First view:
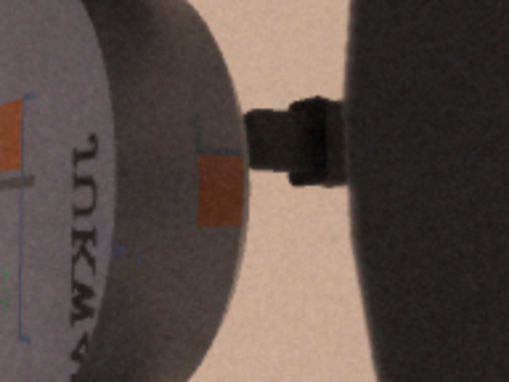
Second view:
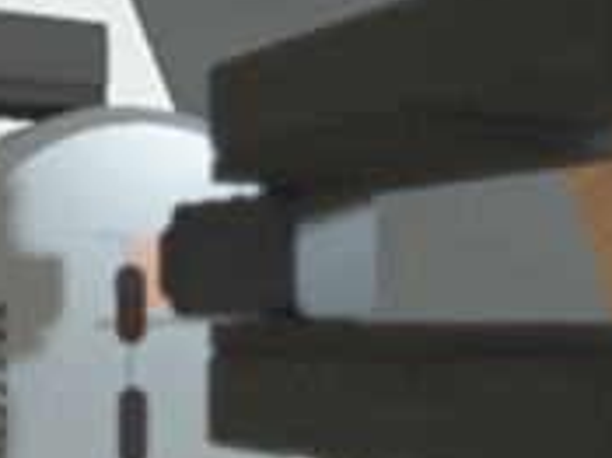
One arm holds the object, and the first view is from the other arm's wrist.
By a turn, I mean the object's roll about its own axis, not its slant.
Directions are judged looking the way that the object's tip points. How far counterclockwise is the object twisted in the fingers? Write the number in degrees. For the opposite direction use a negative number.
0
